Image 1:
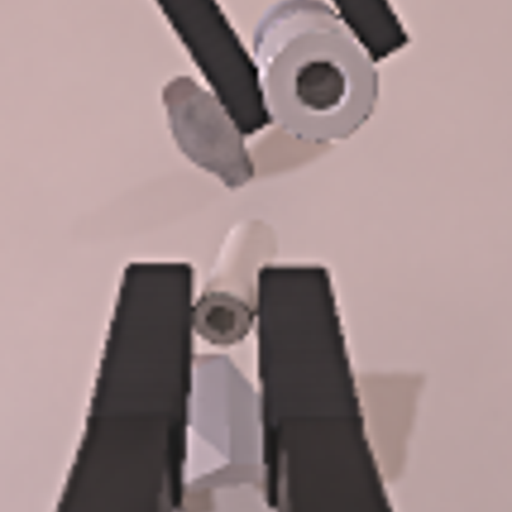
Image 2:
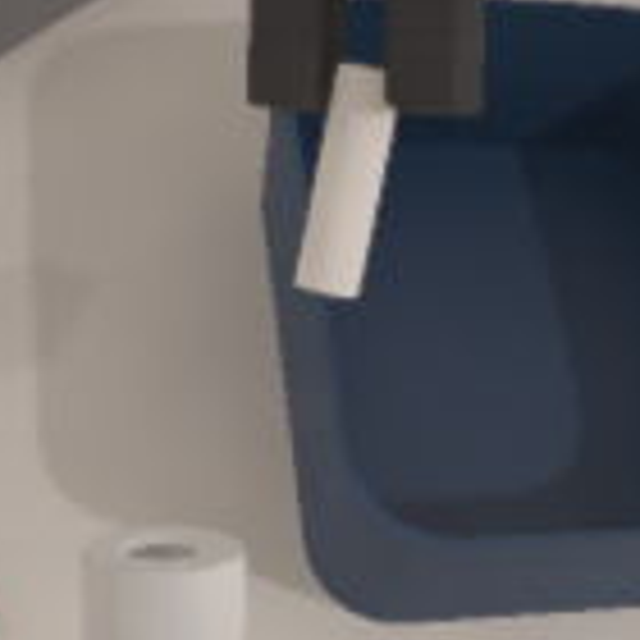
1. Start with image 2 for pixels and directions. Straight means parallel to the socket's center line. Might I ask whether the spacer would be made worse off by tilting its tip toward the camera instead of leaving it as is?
No
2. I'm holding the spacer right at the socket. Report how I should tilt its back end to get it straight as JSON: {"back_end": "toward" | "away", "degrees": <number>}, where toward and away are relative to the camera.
{"back_end": "away", "degrees": 3.5}
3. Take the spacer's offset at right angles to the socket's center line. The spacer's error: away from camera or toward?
Away from the camera.
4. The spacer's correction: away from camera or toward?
Toward the camera.
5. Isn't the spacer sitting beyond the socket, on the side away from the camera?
Yes
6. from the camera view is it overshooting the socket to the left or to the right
to the right
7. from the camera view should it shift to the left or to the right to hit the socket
to the left
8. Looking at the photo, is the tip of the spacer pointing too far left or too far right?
It's pointing too far left.
